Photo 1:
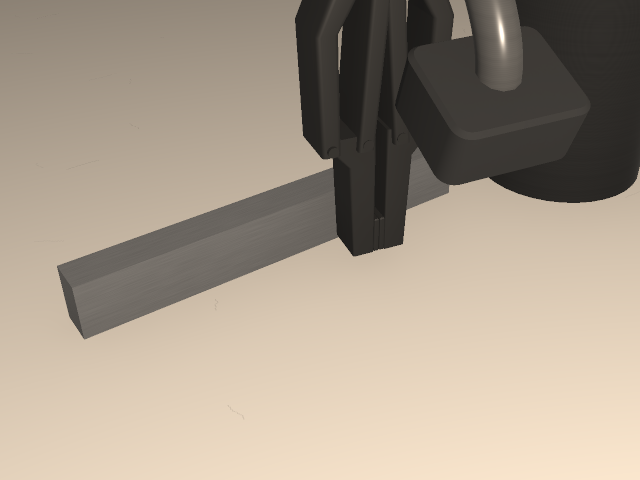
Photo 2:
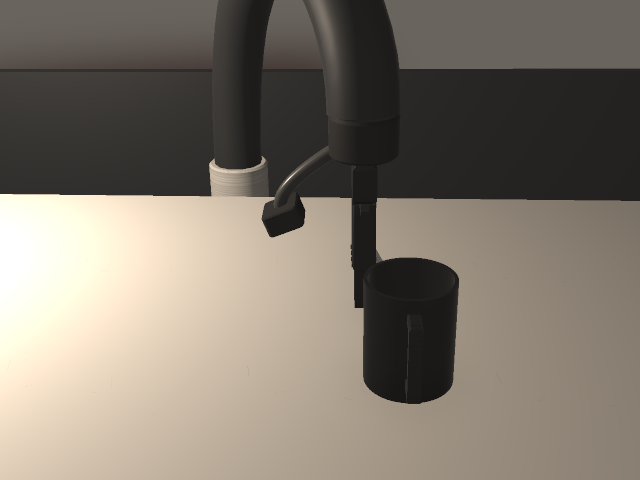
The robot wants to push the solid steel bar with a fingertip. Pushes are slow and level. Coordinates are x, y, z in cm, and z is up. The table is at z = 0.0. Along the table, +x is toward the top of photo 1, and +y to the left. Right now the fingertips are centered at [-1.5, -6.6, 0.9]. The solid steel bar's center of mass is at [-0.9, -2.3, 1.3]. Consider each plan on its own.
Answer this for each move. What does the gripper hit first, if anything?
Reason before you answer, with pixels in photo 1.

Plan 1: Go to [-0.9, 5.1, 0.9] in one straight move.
Path of the gripper's tip: [369, 238] to [111, 233]
Height above the table: 0.9 cm to 0.9 cm
After 1.3 cm, a finger hits the solid steel bar at [305, 201].
Answer: The solid steel bar

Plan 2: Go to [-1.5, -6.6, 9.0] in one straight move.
Path of the gripper's tip: [369, 238] to [373, 70]
Height above the table: 0.9 cm to 9.0 cm
Nothing is in the way.
Answer: Nothing
